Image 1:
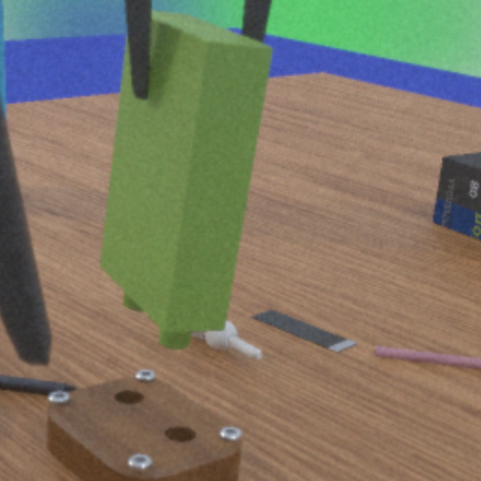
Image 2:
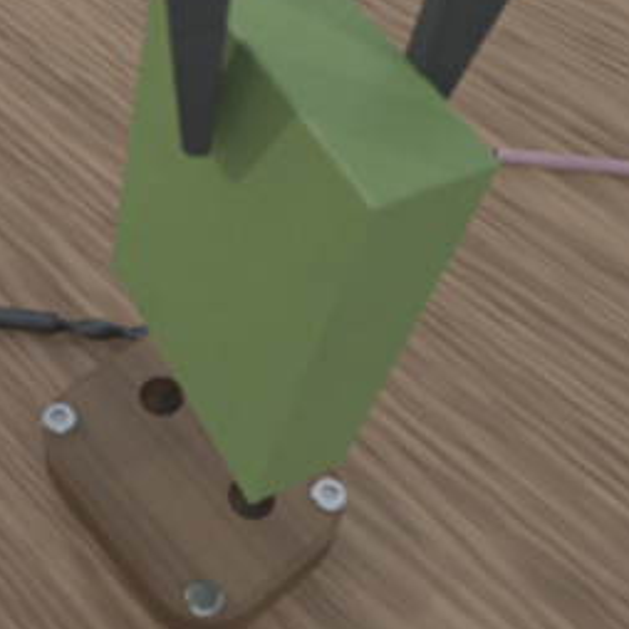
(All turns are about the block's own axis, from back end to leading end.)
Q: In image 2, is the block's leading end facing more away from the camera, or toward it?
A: Away
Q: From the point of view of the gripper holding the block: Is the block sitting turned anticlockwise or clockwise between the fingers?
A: Anticlockwise
